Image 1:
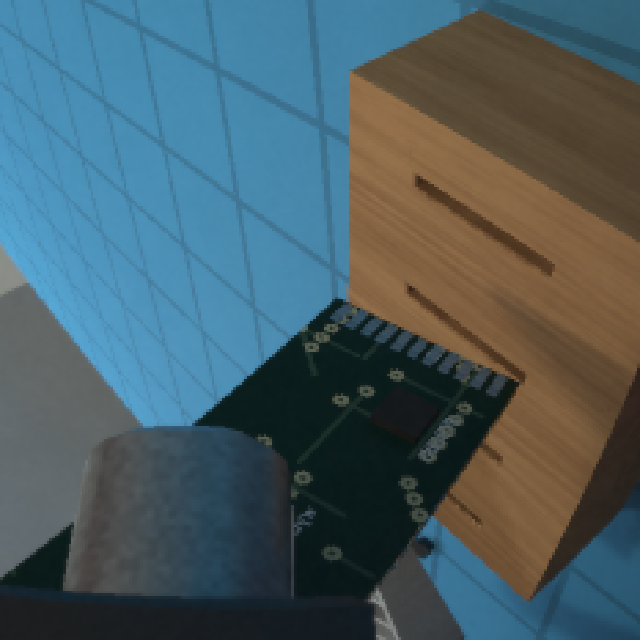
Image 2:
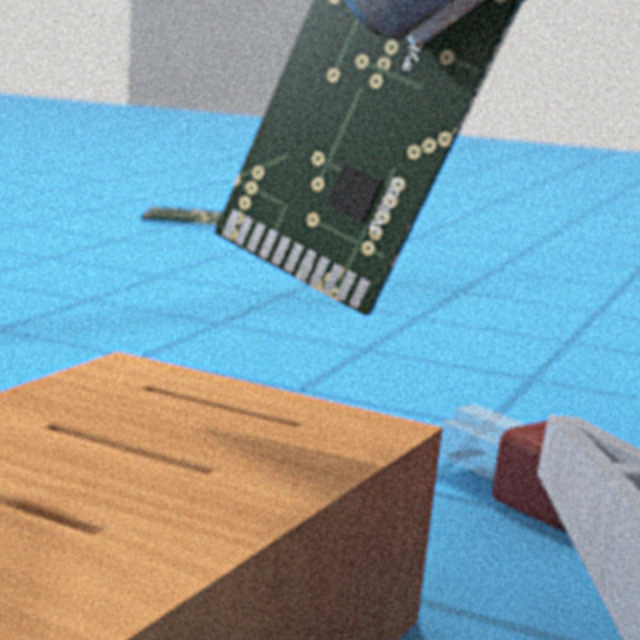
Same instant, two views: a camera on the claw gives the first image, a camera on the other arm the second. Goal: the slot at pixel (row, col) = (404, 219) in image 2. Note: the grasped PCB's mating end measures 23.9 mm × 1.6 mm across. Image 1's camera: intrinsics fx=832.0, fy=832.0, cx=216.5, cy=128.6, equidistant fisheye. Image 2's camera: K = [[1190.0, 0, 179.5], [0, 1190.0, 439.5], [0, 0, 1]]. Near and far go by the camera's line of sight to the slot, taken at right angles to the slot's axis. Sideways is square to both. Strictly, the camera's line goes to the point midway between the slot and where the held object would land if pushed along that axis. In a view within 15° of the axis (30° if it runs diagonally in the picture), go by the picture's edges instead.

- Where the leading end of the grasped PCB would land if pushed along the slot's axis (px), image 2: [278, 420]
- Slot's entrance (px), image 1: [479, 224]
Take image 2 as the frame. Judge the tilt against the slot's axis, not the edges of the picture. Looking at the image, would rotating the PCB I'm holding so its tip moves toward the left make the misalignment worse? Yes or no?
Yes
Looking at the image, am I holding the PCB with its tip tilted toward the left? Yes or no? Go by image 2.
Yes
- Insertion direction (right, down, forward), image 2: [-0.04, 0.94, 0.34]
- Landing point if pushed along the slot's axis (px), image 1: [533, 262]
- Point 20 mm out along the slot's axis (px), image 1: [368, 297]
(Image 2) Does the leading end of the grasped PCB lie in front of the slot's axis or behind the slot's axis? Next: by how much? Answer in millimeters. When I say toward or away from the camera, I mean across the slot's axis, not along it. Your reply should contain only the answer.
In front, 5 mm
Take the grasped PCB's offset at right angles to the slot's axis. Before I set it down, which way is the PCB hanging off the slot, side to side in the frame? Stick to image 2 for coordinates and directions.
Right
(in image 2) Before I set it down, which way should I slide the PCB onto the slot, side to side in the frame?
Left
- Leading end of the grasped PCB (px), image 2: [289, 273]
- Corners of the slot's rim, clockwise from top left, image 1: [415, 174], [553, 265], [550, 278], [414, 187]
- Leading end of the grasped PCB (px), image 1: [425, 343]
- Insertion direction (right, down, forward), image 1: [0.82, -0.38, 0.42]
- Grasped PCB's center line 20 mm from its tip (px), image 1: [331, 448]
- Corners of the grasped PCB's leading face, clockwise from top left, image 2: [213, 233], [218, 234], [370, 316], [365, 316]
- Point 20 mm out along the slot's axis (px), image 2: [228, 260]
